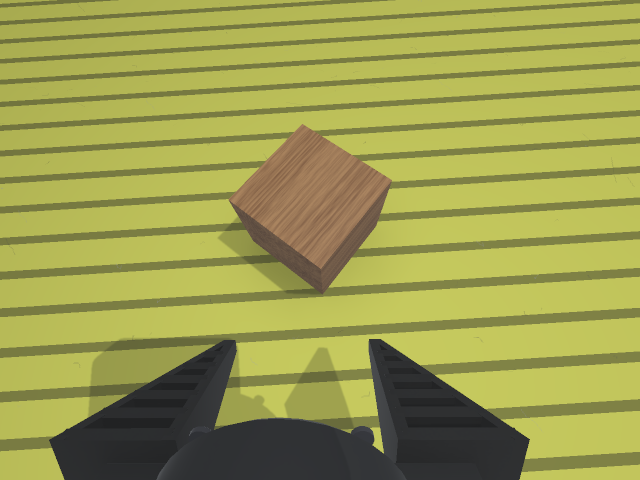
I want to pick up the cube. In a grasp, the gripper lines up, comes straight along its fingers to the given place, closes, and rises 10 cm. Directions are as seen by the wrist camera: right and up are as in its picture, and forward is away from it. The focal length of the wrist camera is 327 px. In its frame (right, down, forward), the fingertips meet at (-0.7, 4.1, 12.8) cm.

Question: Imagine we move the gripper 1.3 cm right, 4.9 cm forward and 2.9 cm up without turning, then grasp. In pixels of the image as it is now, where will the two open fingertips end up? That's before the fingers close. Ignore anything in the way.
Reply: (282, 263) and (378, 262)

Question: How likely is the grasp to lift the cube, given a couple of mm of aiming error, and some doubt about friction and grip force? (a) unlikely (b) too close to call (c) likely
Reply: a

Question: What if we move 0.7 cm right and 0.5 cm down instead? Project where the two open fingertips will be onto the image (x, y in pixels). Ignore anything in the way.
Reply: (254, 358) and (387, 357)

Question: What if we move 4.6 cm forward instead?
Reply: (258, 317) and (355, 316)

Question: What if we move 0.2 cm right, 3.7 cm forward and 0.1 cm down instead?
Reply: (258, 323) and (360, 323)

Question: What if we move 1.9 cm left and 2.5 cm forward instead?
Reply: (209, 328) and (320, 327)

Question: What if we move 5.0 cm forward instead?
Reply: (259, 316) and (354, 315)

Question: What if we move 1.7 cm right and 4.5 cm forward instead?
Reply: (289, 318) and (387, 317)

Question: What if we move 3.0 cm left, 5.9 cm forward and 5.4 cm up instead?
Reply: (210, 217) and (300, 216)

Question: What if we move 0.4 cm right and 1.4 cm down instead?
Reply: (245, 381) and (378, 380)
